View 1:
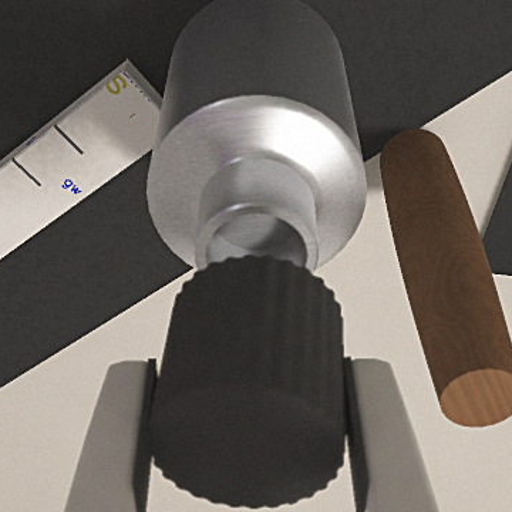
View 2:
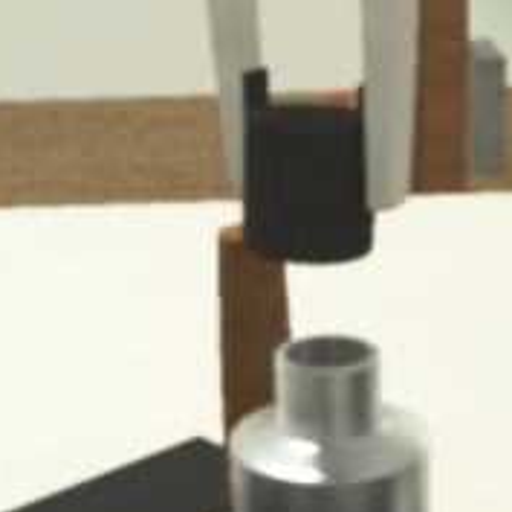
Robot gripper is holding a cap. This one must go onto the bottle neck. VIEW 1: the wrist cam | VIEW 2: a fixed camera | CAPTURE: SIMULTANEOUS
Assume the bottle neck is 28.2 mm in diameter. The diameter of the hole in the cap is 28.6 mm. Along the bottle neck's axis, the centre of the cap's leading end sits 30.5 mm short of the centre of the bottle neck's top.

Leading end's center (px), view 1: [257, 321]
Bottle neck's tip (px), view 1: [256, 256]
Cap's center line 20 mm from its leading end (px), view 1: [249, 399]
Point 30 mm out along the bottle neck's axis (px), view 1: [256, 346]
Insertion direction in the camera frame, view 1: [0.01, -0.64, 0.77]
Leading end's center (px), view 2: [307, 244]
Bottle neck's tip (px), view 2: [328, 351]
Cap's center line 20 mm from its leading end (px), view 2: [311, 164]
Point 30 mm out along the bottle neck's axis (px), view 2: [325, 240]
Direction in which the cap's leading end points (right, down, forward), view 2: [-0.05, 0.89, 0.45]
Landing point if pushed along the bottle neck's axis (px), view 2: [311, 359]
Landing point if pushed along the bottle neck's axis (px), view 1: [257, 231]
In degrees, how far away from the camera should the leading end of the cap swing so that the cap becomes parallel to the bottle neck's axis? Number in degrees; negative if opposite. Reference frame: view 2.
-0.4
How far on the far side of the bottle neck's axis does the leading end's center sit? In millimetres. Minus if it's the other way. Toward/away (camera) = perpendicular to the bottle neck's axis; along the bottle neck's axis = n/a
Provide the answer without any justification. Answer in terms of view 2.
-5.1
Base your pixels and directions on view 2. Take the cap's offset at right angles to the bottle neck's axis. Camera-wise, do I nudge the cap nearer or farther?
farther
